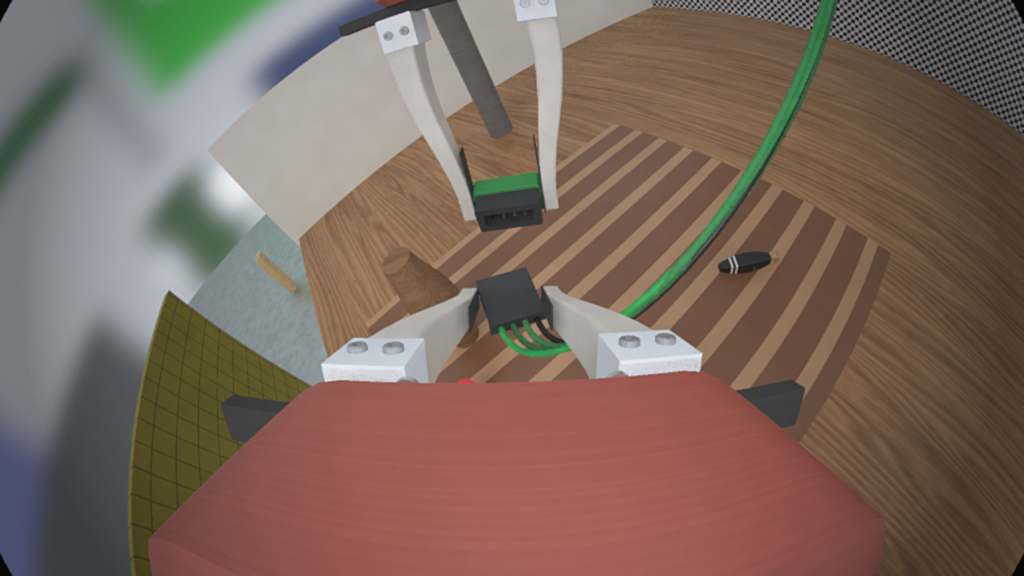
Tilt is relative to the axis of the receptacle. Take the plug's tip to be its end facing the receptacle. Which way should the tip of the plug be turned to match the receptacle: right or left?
Right
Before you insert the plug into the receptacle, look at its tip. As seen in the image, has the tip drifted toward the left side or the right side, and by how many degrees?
The left side, 17 degrees
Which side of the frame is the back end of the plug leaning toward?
Right
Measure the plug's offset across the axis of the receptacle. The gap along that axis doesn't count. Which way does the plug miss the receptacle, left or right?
left
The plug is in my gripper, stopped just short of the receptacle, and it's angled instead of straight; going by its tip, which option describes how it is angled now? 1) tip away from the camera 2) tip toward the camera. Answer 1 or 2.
1
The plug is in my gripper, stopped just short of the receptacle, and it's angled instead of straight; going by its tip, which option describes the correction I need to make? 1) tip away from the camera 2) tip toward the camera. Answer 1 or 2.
2
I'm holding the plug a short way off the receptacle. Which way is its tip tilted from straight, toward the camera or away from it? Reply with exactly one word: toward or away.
away
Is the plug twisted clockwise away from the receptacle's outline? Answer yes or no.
Yes
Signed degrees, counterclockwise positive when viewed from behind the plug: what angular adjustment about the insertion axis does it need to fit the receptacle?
+10
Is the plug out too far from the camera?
Yes
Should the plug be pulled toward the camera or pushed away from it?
pulled
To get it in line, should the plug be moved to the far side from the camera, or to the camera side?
To the camera side, 10 mm.
